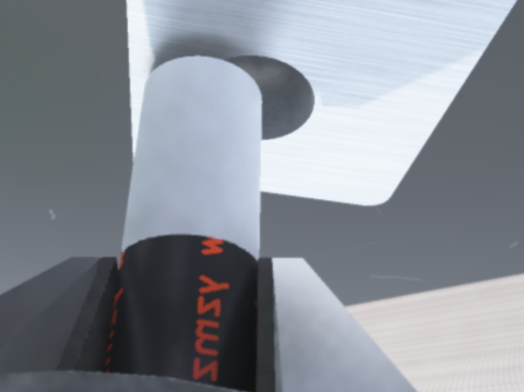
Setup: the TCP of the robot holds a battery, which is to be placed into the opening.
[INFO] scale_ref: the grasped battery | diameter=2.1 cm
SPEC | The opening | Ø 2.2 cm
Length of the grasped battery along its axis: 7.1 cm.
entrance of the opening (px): (254, 101)
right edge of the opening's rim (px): (313, 108)
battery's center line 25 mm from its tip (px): (193, 219)
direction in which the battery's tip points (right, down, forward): [0.01, -0.89, 0.46]
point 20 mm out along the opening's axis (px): (248, 191)
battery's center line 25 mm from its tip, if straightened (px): (187, 216)
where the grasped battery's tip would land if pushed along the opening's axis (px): (204, 90)
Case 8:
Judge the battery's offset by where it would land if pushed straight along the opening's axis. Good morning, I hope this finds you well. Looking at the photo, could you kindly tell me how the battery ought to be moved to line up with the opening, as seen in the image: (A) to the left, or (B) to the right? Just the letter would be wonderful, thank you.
B
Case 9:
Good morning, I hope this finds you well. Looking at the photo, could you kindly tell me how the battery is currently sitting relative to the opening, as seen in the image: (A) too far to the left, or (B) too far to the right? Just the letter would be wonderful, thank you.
A
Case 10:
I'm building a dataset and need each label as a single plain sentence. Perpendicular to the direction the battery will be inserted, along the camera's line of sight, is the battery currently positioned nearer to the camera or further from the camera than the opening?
It is positioned nearer to the camera.
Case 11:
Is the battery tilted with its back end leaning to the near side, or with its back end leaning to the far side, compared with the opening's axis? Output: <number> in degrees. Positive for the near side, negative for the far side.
-2
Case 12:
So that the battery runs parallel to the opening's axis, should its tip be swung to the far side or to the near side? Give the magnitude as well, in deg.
2° to the far side
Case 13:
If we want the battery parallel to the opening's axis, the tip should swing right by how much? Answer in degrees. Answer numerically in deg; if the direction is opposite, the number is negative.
2
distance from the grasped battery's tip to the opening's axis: 9.5 mm
